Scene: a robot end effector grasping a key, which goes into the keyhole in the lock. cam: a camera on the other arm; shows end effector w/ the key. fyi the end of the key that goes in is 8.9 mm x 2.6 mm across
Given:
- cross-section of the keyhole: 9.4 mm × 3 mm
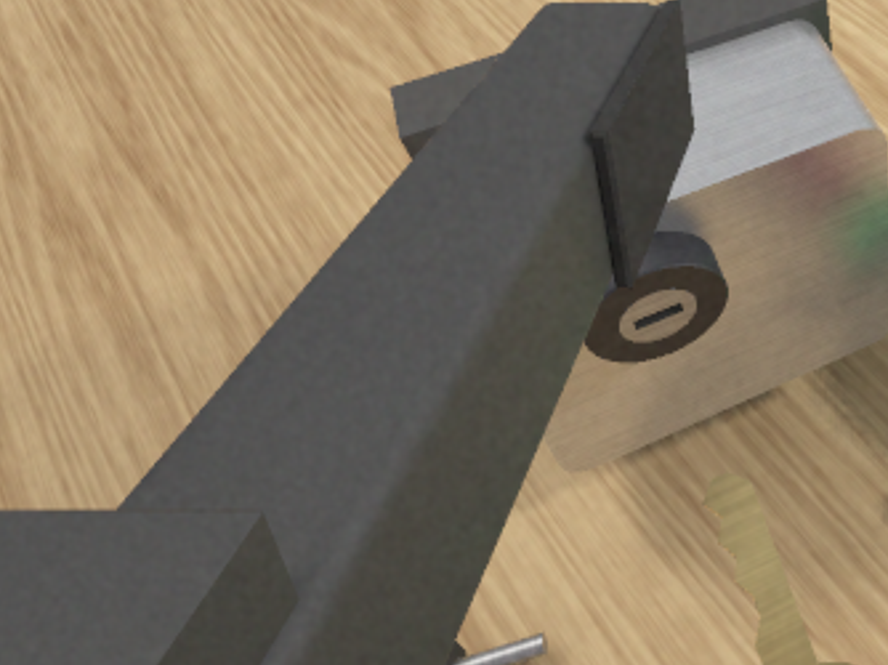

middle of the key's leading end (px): [719, 476]
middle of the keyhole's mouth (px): [658, 316]
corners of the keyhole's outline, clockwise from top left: [632, 321], [680, 301], [683, 310], [636, 330]
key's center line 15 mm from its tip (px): [750, 562]
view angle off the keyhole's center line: 55°
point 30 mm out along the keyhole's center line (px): [709, 450]
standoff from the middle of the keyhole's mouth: 32.7 mm
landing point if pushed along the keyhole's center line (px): [664, 329]
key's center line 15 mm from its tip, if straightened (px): [749, 556]

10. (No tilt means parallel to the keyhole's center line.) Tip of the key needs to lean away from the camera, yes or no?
Yes

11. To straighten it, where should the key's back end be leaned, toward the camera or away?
It should be leaned toward the camera.

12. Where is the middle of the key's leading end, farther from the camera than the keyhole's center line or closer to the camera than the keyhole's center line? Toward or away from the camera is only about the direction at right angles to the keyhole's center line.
farther

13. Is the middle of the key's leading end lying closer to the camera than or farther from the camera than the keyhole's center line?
farther
